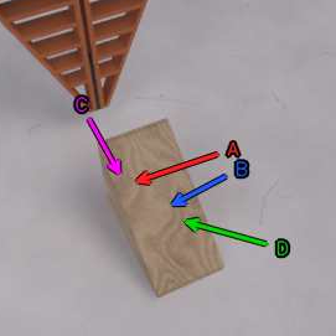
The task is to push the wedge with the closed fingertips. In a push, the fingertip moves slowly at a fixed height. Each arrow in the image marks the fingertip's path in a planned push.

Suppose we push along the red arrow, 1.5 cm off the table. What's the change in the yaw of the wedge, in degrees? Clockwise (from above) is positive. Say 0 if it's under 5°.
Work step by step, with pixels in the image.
The push goes from (216, 154) to (138, 180).
In the image, it goes mostly left.
The center of mass is at (155, 203). Projected to the push's height, it's at (154, 198).
The push's line passes above the center of mass.
Pushing left, above the center of mass, turns it counterclockwise.
Answer: -48
